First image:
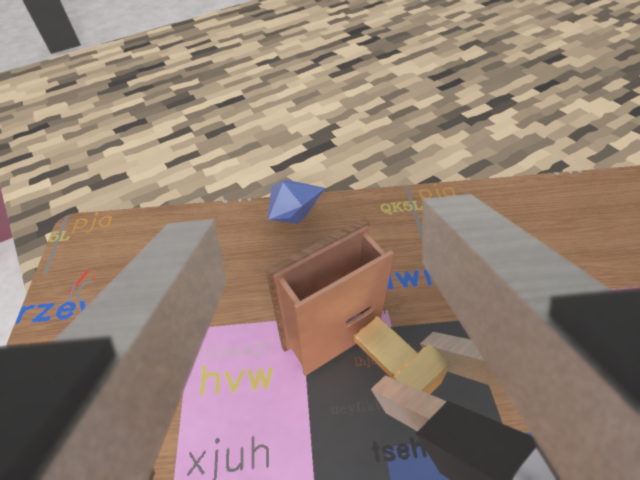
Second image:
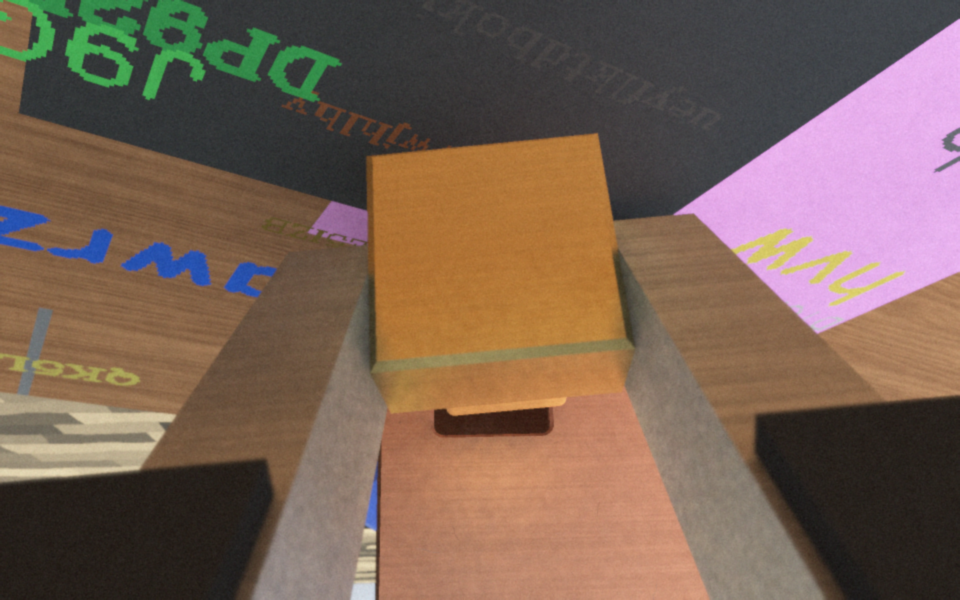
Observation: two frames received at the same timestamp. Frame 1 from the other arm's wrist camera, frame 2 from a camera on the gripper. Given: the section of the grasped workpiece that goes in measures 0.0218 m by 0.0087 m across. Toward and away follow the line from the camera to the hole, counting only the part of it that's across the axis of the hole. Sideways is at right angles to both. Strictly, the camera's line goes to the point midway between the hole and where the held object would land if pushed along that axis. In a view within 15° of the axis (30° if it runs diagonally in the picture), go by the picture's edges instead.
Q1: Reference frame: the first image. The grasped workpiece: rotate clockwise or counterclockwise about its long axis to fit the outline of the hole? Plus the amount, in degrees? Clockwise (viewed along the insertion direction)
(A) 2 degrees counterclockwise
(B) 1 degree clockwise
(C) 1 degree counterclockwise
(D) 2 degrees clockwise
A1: D

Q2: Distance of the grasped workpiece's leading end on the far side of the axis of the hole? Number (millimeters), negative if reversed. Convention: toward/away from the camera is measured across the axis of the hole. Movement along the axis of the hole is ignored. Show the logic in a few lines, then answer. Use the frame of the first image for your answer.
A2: The first image: tip at (365, 327), hole at (359, 316)
The second image: tip at (504, 390), hole at (492, 410)
Let g be the gap along the axis, d the offset away from the first image's camera, and s the offset to the right in the first image
s ≈ -2.0 mm
In the first image it looks 8.0 mm out along the axis: 0.93 g + 0.36 d = 8.0
In the second image it looks 4.1 mm out along the axis: 0.33 g + 0.76 d - 0.56 s = 4.1
Solving: g = 8.5 mm, d = 0.2 mm
Final answer: 0.2

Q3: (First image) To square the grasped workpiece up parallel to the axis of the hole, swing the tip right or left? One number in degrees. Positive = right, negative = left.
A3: 7

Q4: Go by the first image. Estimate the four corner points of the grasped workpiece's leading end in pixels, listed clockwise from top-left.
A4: (354, 334), (375, 316), (375, 320), (354, 338)

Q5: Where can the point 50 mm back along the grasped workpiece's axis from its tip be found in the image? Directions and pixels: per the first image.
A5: (423, 383)

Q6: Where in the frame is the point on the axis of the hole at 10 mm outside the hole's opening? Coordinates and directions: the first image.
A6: (368, 327)

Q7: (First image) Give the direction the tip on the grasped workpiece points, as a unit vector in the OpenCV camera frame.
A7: [-0.64, -0.58, 0.51]

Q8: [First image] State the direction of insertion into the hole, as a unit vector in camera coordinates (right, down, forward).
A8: [-0.54, -0.65, 0.54]

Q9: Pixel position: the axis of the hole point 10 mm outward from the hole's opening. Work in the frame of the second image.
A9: (496, 392)

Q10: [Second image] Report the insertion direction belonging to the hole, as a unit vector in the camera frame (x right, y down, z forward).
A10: [-0.07, 0.45, 0.89]

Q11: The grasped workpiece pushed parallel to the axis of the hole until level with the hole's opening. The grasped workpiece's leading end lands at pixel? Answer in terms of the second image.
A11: (500, 405)

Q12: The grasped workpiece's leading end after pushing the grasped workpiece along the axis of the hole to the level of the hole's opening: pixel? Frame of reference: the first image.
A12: (357, 318)
